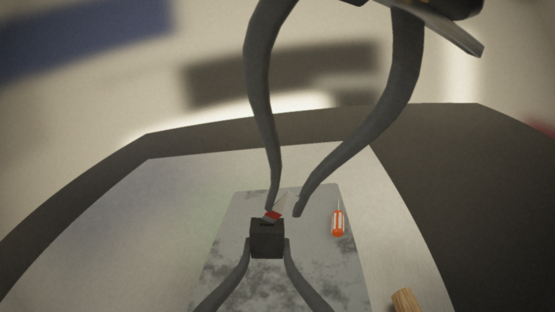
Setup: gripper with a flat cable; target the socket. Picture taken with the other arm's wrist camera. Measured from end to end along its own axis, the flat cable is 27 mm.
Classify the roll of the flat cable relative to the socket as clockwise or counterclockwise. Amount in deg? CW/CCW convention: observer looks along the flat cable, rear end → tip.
Can't tell exactly from this view: probably between 20° clockwise and 8° counterclockwise. A closer look or another angle would help.
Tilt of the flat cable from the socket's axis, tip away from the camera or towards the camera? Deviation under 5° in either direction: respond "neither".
Away
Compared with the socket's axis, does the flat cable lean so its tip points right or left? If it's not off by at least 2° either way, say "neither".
Left
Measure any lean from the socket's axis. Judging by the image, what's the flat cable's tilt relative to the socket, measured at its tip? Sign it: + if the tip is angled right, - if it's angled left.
-29°
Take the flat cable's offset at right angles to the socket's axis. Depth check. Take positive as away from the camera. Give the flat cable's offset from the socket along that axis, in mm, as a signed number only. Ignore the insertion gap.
-2.6
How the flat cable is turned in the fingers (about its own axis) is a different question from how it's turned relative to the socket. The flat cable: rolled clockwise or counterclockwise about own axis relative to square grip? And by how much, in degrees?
Unclear from this view: probably between 19° clockwise and 9° counterclockwise. A closer look or another angle would help.
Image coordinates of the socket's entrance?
[267, 224]
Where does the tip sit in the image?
[267, 220]
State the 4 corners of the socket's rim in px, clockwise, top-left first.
[259, 223], [274, 223], [274, 225], [259, 225]
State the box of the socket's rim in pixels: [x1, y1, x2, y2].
[259, 223, 274, 225]
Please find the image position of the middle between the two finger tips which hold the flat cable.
[282, 211]
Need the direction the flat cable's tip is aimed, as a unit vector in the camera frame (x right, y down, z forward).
[-0.52, 0.65, 0.55]
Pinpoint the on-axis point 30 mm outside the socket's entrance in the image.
[267, 180]
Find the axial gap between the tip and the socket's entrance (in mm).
5.6
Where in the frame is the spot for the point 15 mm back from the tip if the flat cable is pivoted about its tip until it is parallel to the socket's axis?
[267, 198]
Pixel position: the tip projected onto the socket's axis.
[267, 217]
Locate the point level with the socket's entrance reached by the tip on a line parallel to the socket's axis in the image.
[267, 227]
